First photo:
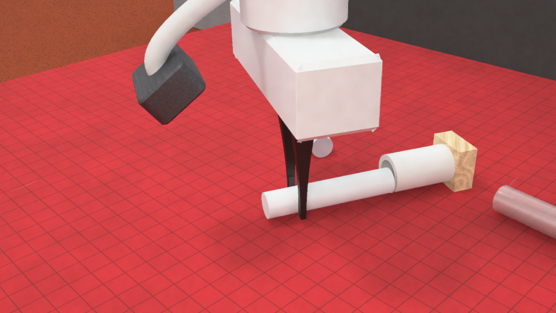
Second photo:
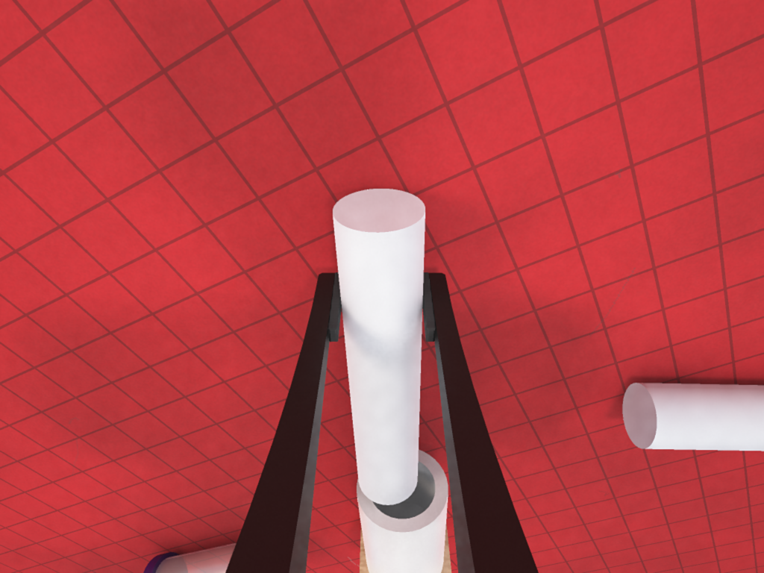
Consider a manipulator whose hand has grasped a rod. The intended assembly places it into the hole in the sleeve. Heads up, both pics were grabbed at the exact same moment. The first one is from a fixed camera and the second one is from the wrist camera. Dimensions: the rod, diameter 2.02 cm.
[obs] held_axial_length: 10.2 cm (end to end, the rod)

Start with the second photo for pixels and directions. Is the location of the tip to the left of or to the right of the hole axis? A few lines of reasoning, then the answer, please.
Tip at [388, 476], hole at [402, 486]
Gap along the axis ≈ 1.3 mm
Pushed straight in, it lands at [388, 479]
Its miss has a component of 13.6 px left
Scale that way ≈ 2.94 px/mm
Offset = 13.6 / 2.94 = 4.6 mm
So: left
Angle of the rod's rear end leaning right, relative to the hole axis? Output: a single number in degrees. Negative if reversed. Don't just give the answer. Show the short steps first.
Tip at [388, 476]
50 mm back along its center line: [384, 375]
If it were straight, that would be at [381, 377]
The difference has a component of 3.5 px right
At about 3.57 px/mm, that's 3.5 / 3.57 = 1.0 mm
Its rear end leans asin(1.0 / 50) = 1° that way, so its tip points left
So: 1
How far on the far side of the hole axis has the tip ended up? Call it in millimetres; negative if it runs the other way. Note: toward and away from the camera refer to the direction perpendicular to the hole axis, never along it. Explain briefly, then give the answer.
The second photo: tip at [388, 476], hole at [402, 486]
The first photo: tip at [388, 179], hole at [387, 173]
Let g be the gap along the axis, d the offset away from the second photo's camera, and s the offset to the right in the second photo
s ≈ -4.6 mm
In the second photo it looks 3.1 mm out along the axis: 0.5 g + 0.86 d + 0.02 s = 3.1
In the first photo it looks 0.1 mm out along the axis: 0.9 g + 0.23 d + 0.37 s = 0.1
Solving: g = 1.2 mm, d = 3.0 mm
So: 3.0
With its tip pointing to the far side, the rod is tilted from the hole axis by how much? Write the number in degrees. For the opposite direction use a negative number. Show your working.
Tip at [388, 476]
50 mm back along its center line: [384, 375]
If it were straight, that would be at [381, 377]
The difference has a component of 2.6 px to the far side
At about 2.7 px/mm, that's 2.6 / 2.7 = 1.0 mm
Its rear end leans asin(1.0 / 50) = 1° that way, so its tip points to the near side
So: -1
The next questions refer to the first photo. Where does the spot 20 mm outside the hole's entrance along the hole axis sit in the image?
[365, 178]
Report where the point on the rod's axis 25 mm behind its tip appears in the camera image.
[359, 185]
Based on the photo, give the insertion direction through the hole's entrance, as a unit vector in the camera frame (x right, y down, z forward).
[0.95, -0.17, 0.28]
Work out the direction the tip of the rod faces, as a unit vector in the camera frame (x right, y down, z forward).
[0.95, -0.18, 0.25]
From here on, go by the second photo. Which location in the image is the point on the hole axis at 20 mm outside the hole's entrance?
[400, 451]
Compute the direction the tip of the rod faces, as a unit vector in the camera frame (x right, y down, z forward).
[0.03, 0.80, 0.60]
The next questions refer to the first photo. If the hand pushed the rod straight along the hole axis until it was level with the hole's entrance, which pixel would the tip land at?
[390, 179]
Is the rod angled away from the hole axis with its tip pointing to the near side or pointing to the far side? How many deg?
2° to the near side
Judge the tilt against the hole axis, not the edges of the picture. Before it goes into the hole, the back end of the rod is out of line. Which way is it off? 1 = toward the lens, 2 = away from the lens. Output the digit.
2
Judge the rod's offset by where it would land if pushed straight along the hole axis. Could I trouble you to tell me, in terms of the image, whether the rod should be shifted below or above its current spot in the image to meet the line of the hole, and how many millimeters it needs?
Above, 5.0 mm
